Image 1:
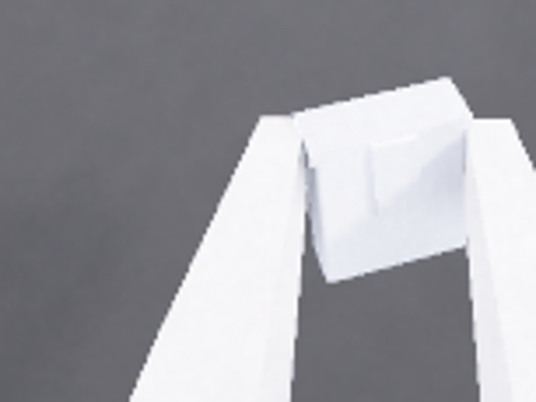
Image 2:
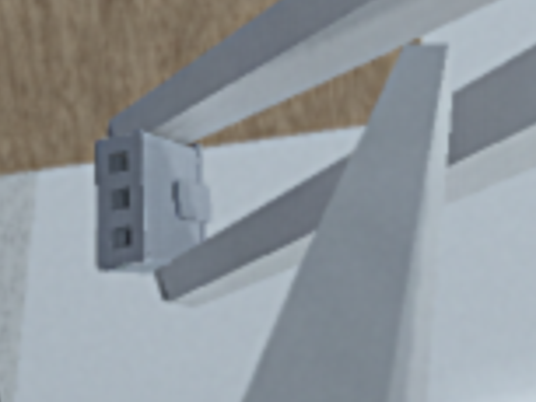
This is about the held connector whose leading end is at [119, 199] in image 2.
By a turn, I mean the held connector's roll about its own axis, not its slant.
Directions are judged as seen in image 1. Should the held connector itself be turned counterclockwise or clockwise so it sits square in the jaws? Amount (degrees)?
Clockwise, 18°
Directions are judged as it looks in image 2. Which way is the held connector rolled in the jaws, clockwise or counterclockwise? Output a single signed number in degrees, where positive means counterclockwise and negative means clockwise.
-18
